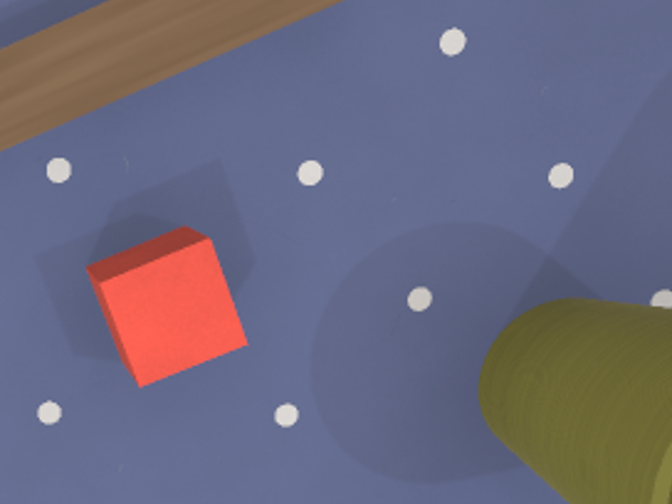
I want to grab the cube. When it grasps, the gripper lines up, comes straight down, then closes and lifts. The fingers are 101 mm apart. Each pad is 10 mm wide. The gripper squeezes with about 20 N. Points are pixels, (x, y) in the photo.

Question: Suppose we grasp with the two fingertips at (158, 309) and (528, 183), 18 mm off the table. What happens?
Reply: A finger hits the cube on the way in.
